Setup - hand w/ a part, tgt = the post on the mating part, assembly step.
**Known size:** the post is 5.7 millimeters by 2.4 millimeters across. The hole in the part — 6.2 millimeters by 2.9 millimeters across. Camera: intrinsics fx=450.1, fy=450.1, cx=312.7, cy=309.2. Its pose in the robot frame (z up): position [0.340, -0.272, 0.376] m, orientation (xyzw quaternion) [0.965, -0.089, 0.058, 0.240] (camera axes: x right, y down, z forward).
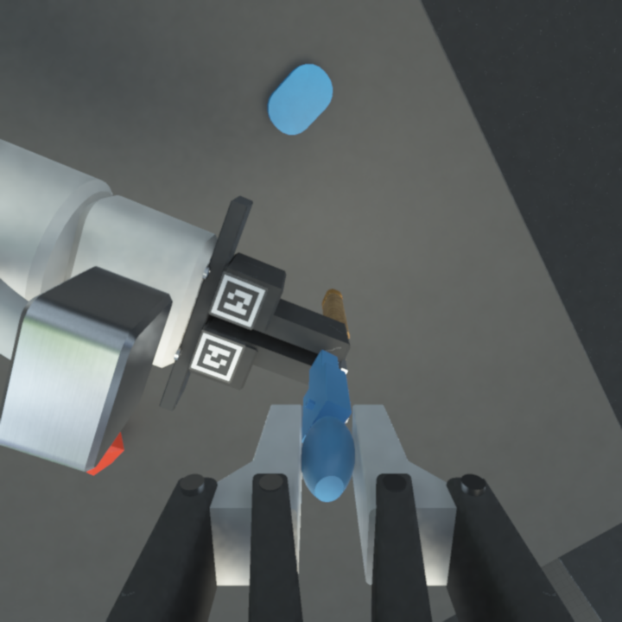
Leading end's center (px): [323, 363]
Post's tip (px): [341, 376]
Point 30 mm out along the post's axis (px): [347, 421]
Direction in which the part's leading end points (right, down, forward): [0.00, -0.33, 0.94]

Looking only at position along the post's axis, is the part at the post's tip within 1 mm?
Yes
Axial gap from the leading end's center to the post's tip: 0.0002 m
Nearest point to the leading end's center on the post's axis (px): [341, 376]
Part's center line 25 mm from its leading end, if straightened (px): [324, 398]
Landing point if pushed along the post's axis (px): [323, 363]

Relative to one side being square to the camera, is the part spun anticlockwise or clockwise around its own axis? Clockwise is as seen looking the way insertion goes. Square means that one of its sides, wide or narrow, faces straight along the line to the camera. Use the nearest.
Clockwise

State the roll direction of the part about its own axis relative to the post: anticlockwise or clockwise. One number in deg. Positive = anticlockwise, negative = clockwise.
-5.3

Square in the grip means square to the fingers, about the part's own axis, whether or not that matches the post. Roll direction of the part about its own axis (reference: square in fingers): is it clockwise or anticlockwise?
Clockwise

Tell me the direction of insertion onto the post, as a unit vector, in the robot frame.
[0.13, -0.16, -0.98]

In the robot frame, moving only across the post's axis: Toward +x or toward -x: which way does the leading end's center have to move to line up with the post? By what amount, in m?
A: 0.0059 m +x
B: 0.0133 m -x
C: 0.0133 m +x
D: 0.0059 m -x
A

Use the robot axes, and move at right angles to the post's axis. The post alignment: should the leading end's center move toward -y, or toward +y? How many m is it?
0.0059 m -y

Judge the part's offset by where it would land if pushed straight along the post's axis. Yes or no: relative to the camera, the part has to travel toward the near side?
No

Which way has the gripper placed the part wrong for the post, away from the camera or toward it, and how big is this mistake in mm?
Toward the camera, 5.6 mm.

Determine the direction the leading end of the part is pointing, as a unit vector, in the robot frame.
[0.13, -0.16, -0.98]
